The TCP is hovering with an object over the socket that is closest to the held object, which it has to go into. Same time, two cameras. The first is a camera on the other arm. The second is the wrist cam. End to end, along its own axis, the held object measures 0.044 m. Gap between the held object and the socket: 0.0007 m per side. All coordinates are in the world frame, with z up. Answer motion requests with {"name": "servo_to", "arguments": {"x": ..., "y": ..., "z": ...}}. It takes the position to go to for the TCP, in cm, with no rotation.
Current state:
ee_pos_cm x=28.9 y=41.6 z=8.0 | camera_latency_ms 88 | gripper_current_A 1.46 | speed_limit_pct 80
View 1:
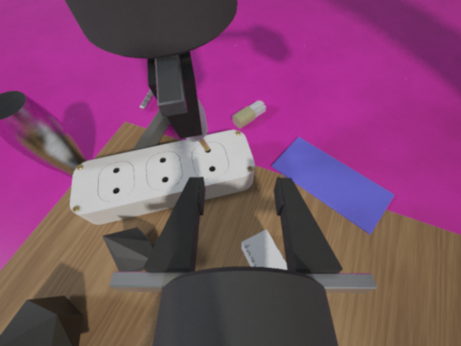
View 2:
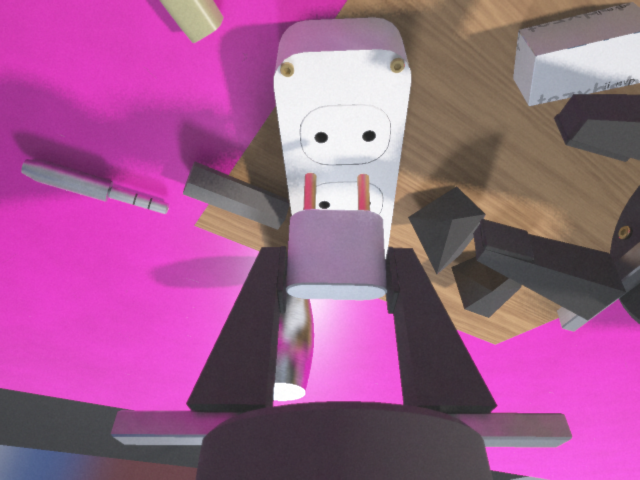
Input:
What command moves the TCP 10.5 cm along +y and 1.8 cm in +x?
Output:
{"name": "servo_to", "arguments": {"x": 30.7, "y": 52.1, "z": 8.0}}
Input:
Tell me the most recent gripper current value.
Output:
1.46 A
